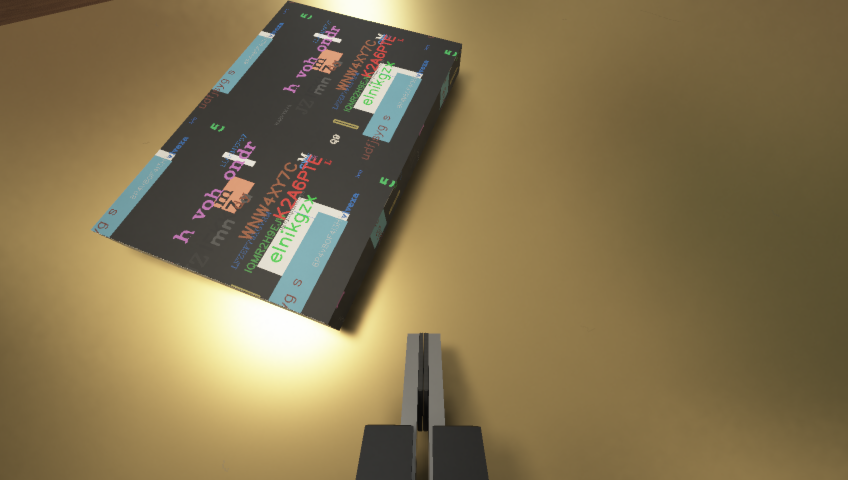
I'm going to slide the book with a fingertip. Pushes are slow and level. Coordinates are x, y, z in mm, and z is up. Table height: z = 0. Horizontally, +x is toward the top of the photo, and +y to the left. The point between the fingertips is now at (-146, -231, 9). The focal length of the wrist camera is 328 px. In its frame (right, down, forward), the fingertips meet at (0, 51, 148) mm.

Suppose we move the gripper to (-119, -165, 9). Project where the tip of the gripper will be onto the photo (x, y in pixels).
(287, 293)

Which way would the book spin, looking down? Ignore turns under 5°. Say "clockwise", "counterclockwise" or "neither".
clockwise
